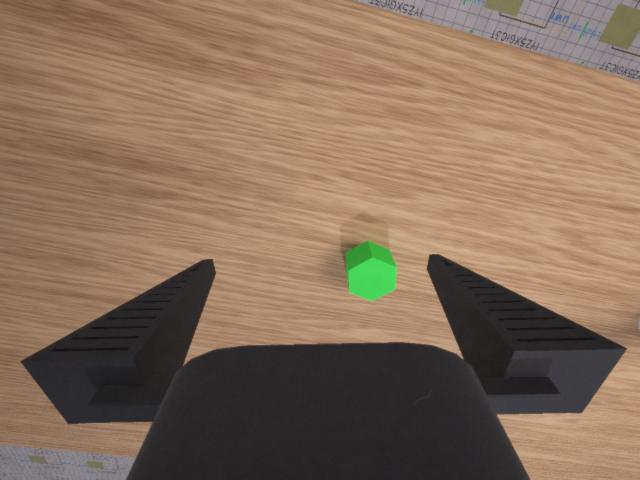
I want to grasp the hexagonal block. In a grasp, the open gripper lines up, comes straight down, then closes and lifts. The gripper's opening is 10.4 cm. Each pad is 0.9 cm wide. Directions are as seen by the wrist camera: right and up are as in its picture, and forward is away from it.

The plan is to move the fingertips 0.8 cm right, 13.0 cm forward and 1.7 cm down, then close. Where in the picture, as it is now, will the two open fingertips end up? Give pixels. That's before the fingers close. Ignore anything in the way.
[273, 272] and [386, 269]

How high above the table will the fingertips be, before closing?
1.2 cm

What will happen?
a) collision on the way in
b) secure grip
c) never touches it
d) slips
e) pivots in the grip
a

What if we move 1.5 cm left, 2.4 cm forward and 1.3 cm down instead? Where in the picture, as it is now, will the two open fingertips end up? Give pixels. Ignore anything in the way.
[203, 285] and [387, 281]

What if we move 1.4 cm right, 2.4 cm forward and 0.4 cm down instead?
[253, 268] and [437, 264]
